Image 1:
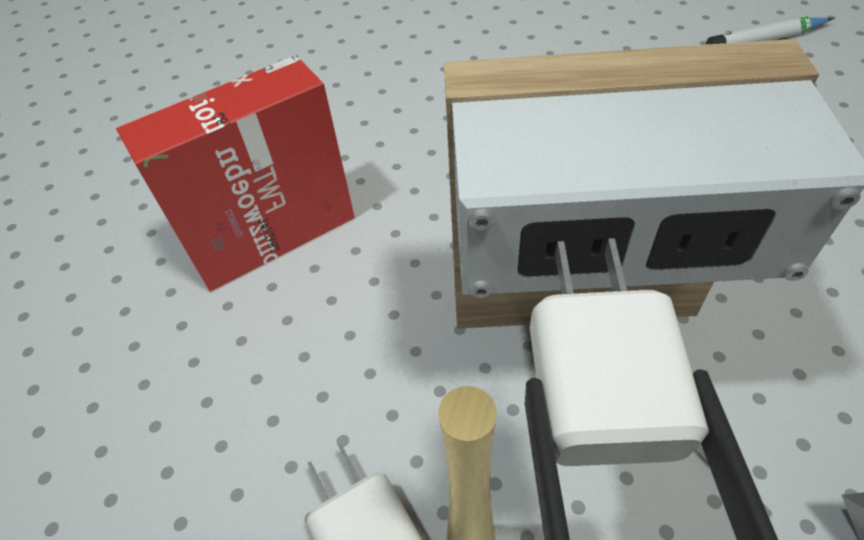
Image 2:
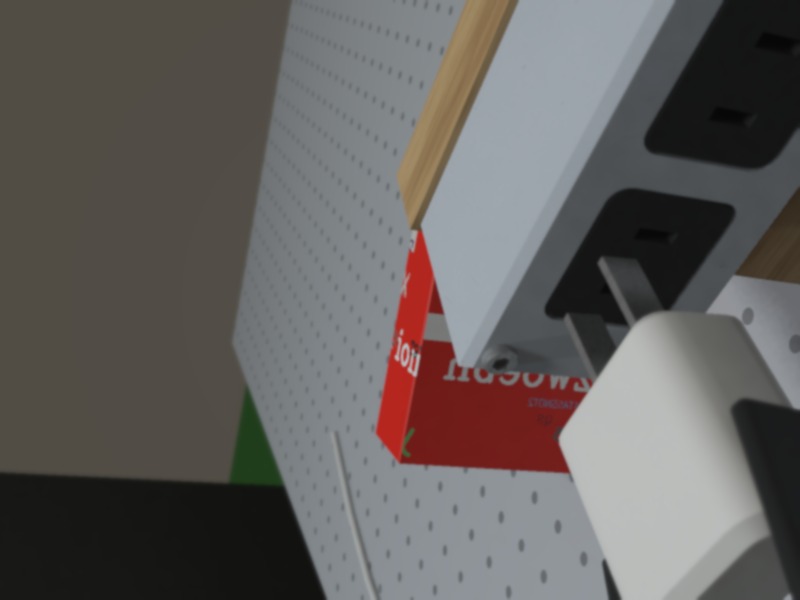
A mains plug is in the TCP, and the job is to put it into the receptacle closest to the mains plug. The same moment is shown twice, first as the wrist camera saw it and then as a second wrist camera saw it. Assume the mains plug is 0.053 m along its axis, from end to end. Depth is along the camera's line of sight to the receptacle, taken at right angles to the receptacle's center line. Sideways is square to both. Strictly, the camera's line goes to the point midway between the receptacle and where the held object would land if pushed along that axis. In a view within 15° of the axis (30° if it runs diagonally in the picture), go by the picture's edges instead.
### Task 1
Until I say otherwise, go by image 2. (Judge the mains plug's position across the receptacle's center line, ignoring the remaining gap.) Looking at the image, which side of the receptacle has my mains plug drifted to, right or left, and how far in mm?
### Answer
Left, 7 mm

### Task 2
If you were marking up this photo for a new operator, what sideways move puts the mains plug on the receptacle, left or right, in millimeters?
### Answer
Right, 7 mm

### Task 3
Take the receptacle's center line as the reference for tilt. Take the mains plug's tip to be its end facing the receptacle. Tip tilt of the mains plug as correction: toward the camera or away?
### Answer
As correction, the tip should be tilted 3° away from the camera.

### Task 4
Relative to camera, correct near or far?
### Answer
Far

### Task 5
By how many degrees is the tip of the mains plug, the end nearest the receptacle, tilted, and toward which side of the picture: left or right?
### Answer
3° to the left

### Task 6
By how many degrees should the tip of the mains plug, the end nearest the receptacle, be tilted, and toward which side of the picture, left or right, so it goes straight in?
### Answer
3° to the right
